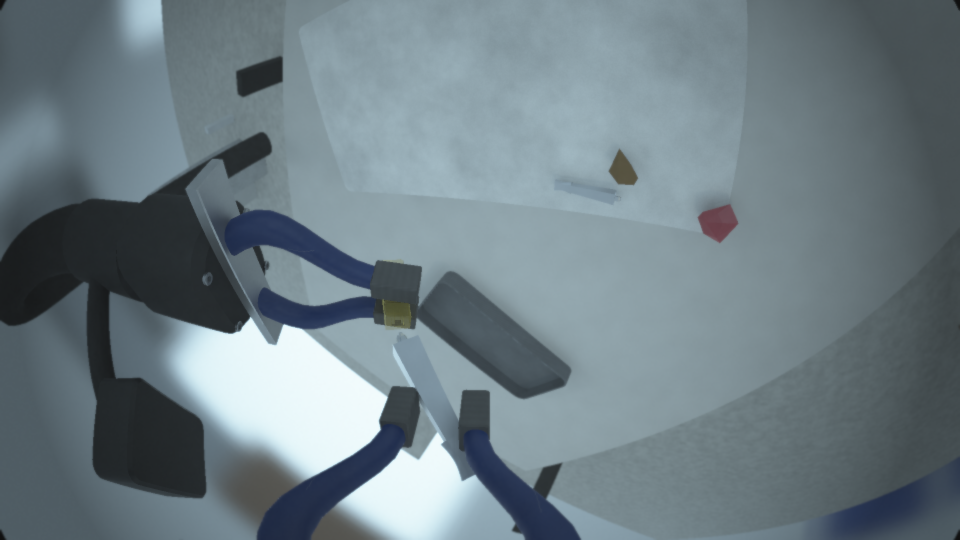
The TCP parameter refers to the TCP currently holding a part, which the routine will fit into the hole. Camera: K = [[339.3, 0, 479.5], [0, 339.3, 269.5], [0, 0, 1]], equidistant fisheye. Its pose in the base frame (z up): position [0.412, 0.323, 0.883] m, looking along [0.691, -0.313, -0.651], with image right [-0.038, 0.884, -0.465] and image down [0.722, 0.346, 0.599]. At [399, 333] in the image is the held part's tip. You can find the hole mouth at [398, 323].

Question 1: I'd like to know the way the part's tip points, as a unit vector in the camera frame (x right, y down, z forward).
[-0.50, -0.73, 0.47]
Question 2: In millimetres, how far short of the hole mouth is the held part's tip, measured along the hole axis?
4.5 mm
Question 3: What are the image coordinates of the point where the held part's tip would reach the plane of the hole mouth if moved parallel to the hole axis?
[398, 323]
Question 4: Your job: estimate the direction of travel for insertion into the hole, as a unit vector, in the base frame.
[-0.15, -0.66, -0.73]
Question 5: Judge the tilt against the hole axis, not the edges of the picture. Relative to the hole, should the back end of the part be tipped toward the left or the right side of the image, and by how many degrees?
Toward the left side, 16 degrees
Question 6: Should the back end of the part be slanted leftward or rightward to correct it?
It should be slanted leftward.
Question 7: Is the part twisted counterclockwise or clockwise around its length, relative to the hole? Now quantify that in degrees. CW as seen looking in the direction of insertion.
Hard to tell from this view: probably between 32° clockwise and 12° counterclockwise. A closer look or another angle would help.
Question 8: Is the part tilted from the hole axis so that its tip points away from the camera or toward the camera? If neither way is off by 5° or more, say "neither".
neither
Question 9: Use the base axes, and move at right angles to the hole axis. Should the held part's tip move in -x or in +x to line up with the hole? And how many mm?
+x, 0.1 mm
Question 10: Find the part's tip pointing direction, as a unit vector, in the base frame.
[-0.18, -0.84, -0.51]
